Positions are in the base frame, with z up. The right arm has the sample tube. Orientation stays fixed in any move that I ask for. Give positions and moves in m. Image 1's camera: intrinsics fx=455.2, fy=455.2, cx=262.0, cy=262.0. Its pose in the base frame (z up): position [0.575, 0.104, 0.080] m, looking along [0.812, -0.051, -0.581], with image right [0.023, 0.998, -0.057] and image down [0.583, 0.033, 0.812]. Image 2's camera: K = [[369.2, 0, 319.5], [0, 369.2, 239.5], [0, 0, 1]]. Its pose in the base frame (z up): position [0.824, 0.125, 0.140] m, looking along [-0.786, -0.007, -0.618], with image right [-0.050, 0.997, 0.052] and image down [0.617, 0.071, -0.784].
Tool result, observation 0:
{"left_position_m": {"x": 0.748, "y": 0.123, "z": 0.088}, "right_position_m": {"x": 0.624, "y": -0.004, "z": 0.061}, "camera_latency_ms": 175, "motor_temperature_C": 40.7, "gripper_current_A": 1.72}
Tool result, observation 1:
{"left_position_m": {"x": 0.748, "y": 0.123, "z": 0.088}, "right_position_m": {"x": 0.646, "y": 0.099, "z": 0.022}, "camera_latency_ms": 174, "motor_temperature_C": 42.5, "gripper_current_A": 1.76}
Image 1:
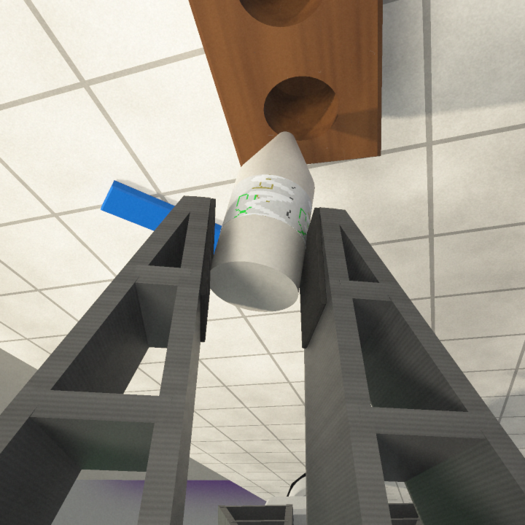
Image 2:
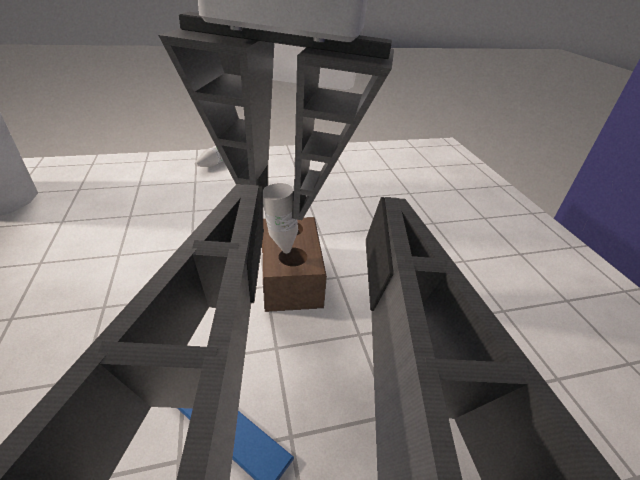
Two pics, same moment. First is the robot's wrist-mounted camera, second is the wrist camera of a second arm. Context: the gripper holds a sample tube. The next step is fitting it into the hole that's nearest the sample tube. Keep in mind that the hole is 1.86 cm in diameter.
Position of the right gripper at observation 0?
{"x": 0.624, "y": -0.004, "z": 0.061}

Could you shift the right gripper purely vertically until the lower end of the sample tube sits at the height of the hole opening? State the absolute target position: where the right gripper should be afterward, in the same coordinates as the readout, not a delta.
{"x": 0.646, "y": 0.099, "z": 0.015}
